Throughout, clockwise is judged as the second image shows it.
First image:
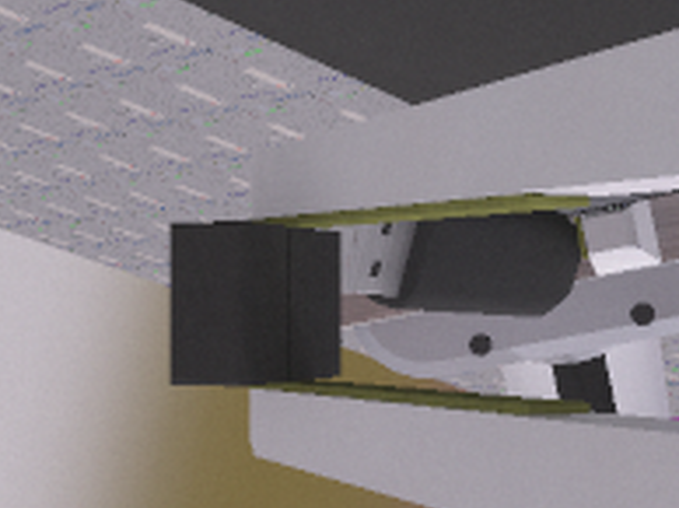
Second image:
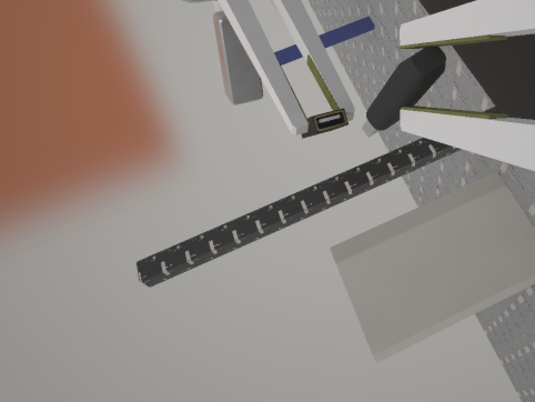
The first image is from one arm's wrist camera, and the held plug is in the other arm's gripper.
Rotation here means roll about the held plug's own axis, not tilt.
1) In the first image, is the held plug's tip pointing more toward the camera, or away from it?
Toward
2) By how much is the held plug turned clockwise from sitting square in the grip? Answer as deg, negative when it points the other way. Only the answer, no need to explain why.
-31
